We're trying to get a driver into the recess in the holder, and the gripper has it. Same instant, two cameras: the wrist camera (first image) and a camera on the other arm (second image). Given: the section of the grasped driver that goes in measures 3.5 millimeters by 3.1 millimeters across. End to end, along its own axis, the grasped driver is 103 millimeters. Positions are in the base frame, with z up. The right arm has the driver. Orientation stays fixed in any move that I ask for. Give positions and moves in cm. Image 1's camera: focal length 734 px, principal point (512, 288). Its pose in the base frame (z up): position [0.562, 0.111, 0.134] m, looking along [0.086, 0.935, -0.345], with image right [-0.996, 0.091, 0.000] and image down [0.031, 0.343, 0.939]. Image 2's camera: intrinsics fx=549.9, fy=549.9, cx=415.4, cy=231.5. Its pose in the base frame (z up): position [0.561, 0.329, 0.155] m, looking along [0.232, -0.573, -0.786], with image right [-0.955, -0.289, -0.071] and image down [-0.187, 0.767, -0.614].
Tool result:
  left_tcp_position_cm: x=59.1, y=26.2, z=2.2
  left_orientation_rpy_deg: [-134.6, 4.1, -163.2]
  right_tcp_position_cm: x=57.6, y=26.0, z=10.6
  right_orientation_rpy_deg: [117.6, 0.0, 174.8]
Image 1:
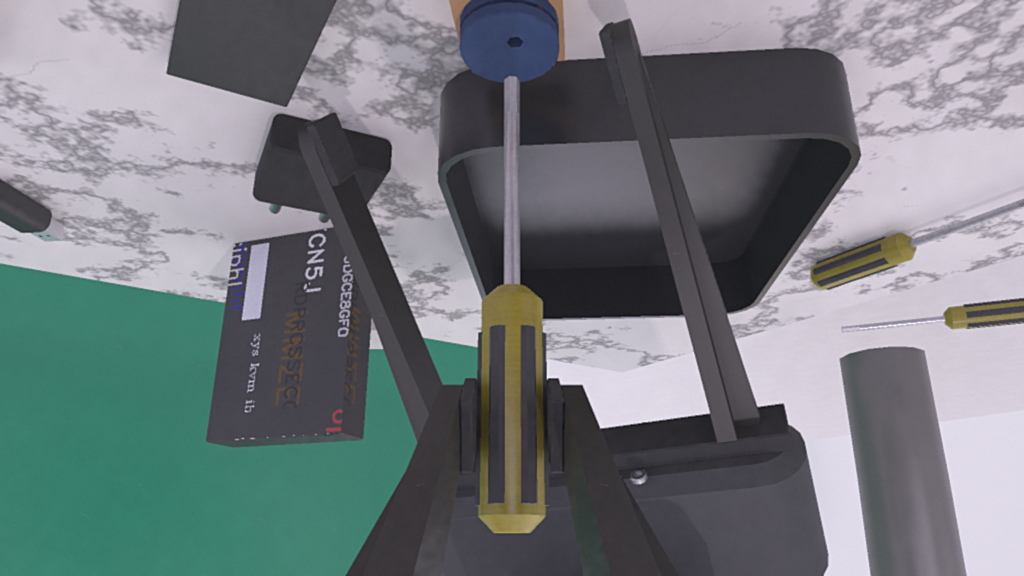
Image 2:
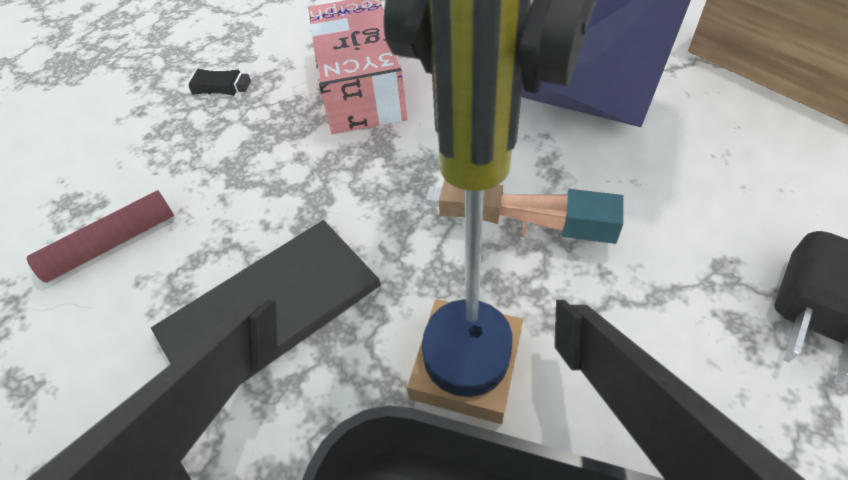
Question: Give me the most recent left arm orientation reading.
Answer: [-134.6, 4.1, -163.2]
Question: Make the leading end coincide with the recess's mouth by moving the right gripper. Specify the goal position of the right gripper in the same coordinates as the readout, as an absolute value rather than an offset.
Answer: x=57.5, y=25.9, z=9.6
